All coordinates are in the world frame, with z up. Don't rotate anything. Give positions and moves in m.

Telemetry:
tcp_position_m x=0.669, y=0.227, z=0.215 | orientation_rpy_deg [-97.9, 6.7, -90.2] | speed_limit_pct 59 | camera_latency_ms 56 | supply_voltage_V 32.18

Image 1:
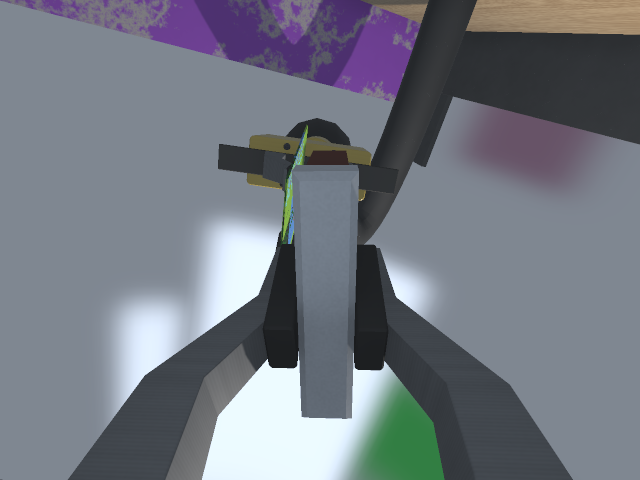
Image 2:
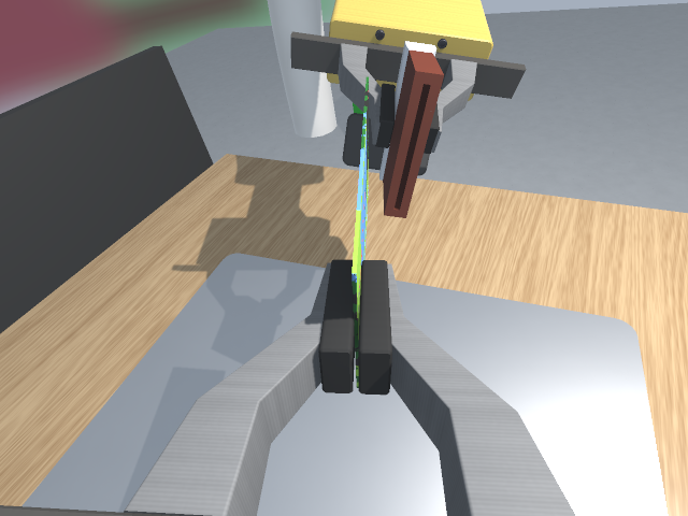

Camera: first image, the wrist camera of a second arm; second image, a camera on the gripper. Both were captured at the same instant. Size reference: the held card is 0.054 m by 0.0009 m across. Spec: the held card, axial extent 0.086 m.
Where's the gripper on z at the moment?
0.215 m
